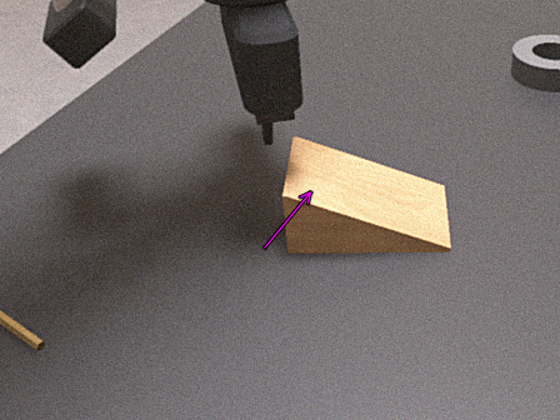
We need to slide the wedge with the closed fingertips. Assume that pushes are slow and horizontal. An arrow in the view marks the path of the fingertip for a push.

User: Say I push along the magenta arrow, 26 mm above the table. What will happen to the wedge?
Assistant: It slides, and turns clockwise by about 25° (seen from above).
